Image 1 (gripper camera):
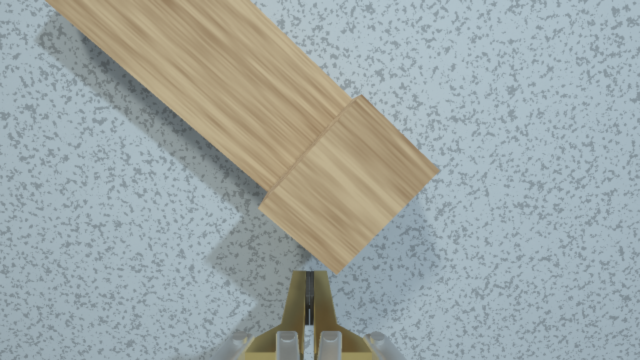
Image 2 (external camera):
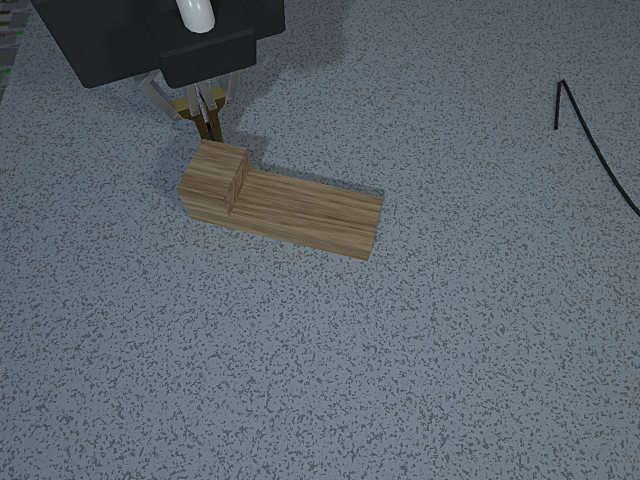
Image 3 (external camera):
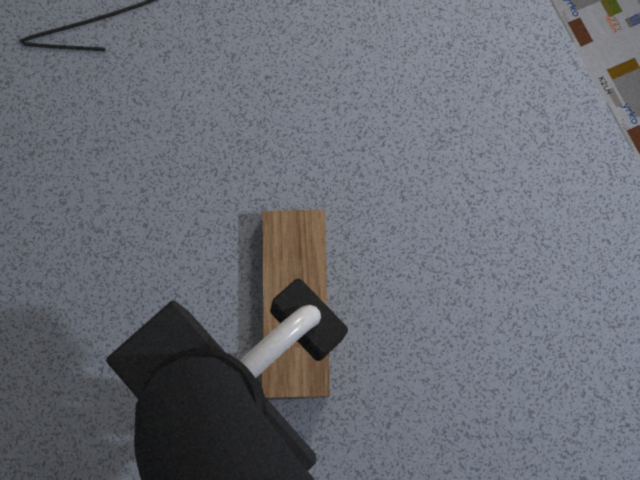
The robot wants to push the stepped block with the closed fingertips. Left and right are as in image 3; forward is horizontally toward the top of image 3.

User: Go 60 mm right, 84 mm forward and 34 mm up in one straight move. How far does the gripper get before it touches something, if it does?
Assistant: About 18 mm
